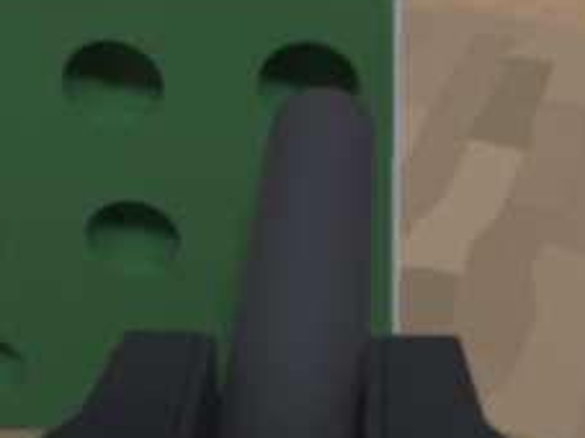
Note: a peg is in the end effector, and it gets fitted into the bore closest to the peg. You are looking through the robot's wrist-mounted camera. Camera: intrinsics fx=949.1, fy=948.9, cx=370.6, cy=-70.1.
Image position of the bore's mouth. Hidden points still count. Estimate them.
(308, 86)

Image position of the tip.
(323, 130)

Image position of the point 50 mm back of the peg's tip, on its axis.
(295, 396)

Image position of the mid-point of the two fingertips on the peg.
(294, 400)

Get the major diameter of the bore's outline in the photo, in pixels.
103 px

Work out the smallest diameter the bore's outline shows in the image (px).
87 px

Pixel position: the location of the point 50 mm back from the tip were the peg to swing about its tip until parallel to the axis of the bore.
(293, 380)

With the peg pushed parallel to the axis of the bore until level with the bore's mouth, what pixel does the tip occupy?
(326, 100)

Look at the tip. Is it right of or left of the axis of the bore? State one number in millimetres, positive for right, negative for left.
3.5

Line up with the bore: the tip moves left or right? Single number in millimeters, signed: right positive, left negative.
-3.5

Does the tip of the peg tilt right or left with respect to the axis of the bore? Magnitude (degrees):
left, 1°

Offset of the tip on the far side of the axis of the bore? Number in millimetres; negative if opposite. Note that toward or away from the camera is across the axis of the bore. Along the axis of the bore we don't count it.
2.5

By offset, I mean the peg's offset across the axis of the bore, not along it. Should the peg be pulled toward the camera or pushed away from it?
pulled
